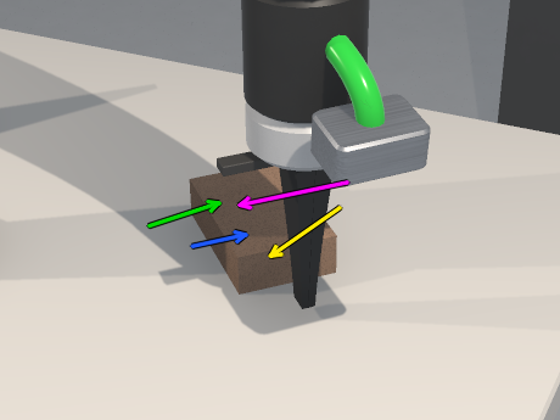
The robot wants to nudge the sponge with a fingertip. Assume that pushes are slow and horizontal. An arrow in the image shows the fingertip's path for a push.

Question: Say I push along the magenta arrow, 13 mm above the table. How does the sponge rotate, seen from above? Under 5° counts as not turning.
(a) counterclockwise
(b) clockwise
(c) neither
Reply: a
